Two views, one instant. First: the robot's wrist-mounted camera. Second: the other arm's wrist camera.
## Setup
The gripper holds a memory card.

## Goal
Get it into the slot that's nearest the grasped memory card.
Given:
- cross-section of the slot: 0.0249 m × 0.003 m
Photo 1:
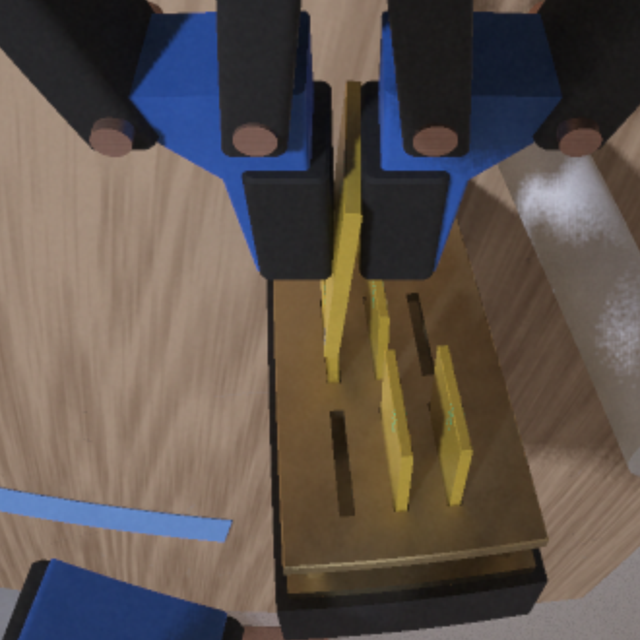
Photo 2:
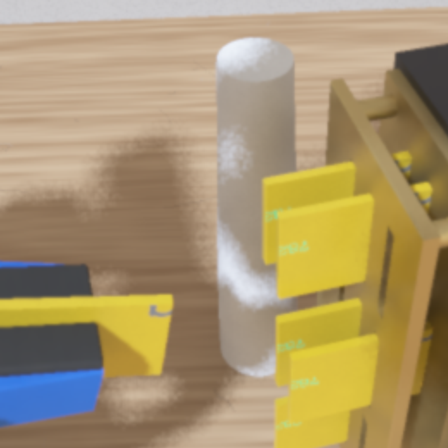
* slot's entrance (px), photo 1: [341, 461]
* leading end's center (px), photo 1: [332, 291]
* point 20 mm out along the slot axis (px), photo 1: [340, 402]
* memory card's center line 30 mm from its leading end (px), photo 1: [351, 152]
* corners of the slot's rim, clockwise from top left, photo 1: [329, 410], [344, 409], [355, 515], [339, 517]
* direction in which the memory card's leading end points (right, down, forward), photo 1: [-0.10, 0.68, 0.73]
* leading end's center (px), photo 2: [166, 336]
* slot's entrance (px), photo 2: [385, 275]
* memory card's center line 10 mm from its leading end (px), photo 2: [114, 338]
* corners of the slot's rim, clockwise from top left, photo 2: [388, 225], [394, 236], [382, 320], [376, 309]
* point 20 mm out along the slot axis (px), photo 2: [288, 295]
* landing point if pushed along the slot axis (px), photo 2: [384, 289]
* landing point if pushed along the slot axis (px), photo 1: [336, 446]

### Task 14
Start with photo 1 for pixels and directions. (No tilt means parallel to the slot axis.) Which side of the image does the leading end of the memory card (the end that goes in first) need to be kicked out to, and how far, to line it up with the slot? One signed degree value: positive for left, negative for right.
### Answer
-6°

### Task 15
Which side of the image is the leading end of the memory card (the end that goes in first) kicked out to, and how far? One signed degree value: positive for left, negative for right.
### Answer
6°

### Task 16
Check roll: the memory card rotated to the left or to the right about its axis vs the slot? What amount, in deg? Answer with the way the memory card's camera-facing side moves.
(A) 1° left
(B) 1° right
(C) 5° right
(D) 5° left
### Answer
D

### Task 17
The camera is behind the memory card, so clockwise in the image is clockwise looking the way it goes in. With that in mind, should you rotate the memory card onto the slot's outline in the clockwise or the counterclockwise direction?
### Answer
Rotate it in the counterclockwise direction.

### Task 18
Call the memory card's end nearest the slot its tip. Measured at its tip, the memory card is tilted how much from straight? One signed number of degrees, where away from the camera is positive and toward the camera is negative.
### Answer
+9°

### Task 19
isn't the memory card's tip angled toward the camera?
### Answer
no

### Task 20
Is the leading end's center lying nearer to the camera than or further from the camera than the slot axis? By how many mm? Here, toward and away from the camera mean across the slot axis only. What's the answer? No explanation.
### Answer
further, 3.5 mm

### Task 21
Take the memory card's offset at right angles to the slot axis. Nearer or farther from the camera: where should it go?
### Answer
nearer

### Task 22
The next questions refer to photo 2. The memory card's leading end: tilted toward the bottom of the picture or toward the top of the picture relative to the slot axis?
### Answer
down
